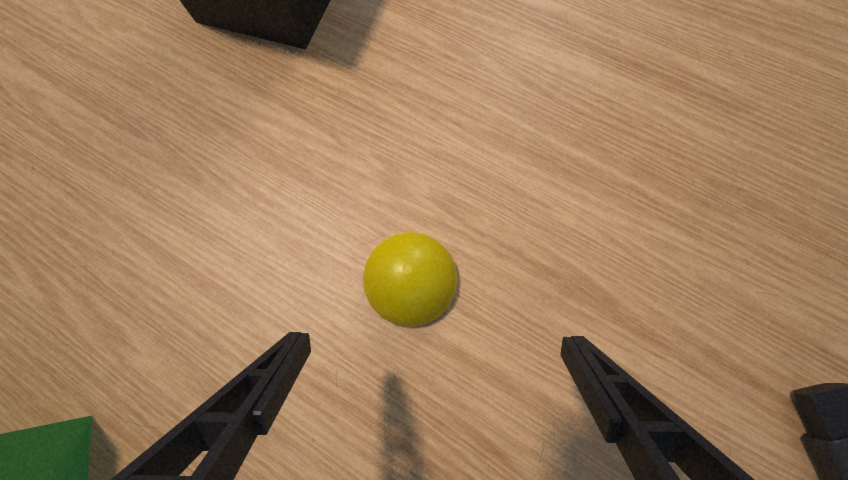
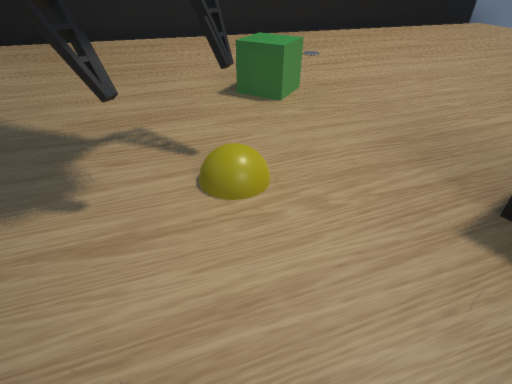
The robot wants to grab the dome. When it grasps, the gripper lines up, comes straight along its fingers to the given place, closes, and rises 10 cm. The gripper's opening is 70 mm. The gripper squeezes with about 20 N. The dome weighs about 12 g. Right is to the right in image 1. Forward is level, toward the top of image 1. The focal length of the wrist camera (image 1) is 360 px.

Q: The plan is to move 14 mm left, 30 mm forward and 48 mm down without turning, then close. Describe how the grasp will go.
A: It's held firmly, and lifts cleanly.

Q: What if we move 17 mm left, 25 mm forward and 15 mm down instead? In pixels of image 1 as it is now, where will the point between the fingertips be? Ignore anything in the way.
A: (382, 267)

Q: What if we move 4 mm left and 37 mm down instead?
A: (423, 344)
